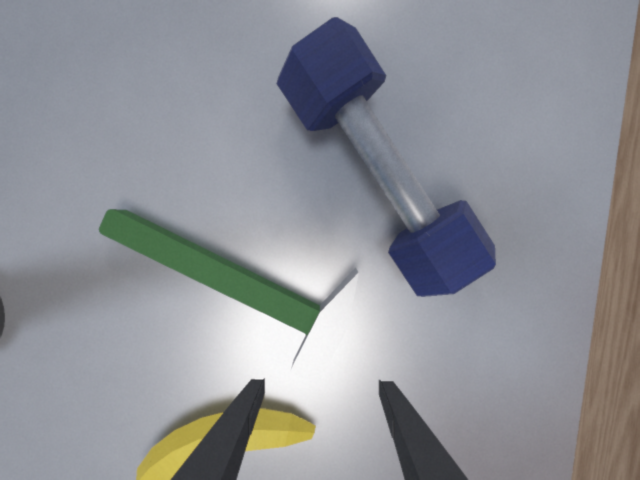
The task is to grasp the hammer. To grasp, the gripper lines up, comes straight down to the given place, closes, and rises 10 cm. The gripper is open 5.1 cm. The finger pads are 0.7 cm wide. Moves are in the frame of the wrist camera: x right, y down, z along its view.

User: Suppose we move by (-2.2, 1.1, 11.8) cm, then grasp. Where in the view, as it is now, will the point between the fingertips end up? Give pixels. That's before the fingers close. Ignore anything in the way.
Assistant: (293, 335)

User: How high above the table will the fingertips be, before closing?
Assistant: 1.1 cm

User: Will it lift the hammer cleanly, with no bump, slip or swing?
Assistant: No.
